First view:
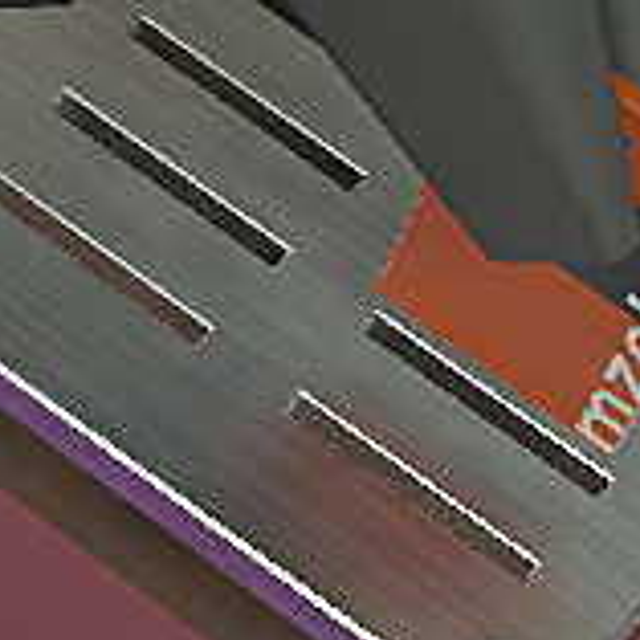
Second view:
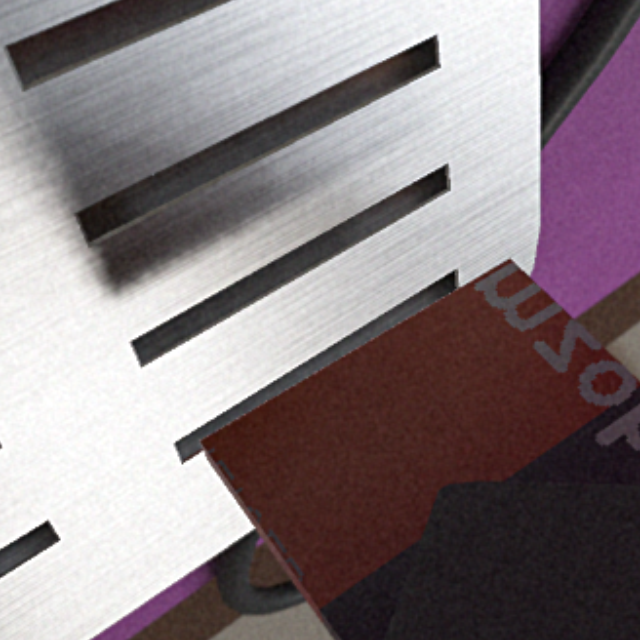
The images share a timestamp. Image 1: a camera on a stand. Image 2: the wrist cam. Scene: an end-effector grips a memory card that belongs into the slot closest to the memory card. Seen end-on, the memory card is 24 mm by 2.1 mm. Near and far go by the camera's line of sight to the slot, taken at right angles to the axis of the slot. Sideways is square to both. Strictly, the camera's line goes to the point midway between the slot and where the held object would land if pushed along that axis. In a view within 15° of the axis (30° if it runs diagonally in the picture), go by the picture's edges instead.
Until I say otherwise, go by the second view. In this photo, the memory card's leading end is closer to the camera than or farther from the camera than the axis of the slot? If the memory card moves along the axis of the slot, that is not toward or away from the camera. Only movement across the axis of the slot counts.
farther
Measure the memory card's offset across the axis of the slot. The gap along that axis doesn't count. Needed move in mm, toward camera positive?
2.5 mm
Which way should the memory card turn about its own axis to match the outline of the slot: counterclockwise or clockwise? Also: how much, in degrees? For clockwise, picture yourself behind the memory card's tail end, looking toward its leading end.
counterclockwise, 1°
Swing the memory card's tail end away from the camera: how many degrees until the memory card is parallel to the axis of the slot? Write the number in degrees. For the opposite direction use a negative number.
2
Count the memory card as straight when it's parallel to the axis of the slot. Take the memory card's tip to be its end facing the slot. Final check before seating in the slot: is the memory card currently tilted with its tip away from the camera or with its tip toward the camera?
It is tilted with its tip 2° away from the camera.
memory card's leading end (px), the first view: [496, 367]
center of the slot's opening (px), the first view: [486, 403]
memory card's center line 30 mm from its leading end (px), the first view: [626, 114]
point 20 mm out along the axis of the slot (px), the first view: [567, 253]
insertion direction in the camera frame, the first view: [-0.15, 0.47, 0.87]
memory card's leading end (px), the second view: [366, 351]
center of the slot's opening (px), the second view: [303, 259]
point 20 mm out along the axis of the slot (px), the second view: [482, 455]
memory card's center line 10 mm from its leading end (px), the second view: [453, 450]
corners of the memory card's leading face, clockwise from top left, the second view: [198, 438], [508, 256], [509, 276], [205, 457]
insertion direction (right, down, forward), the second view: [-0.66, -0.56, 0.50]
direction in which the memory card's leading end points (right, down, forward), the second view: [-0.64, -0.55, 0.54]
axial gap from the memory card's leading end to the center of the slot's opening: 7.4 mm
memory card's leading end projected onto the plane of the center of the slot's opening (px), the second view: [307, 285]
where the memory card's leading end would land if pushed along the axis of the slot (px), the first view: [467, 420]
